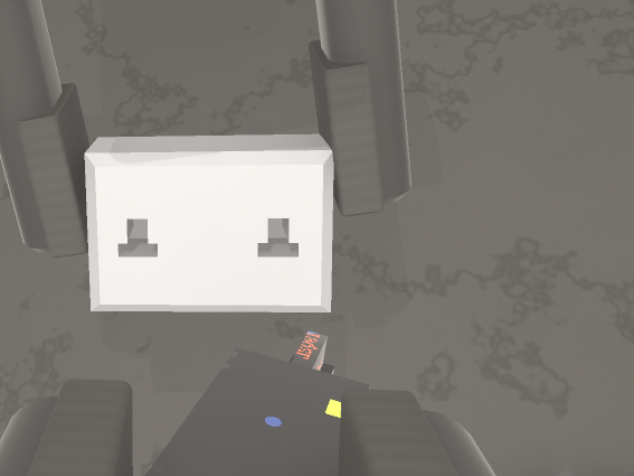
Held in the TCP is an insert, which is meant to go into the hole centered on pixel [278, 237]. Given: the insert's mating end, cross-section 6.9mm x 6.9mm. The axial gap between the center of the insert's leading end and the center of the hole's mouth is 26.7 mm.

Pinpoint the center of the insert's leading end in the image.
(315,352)
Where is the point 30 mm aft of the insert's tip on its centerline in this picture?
(270,445)
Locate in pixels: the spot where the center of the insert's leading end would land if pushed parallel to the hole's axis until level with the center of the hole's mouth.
(296,294)
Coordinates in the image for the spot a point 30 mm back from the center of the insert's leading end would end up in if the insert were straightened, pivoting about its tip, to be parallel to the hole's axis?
(346,452)
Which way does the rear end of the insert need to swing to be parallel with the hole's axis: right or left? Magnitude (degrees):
right, 18°
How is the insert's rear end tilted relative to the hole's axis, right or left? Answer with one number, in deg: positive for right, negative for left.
-18
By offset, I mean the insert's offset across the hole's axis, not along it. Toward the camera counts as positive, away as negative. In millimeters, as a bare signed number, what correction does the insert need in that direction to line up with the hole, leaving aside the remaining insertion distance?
12
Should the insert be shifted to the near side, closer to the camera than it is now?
Yes
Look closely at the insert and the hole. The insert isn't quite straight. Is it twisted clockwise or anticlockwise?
clockwise
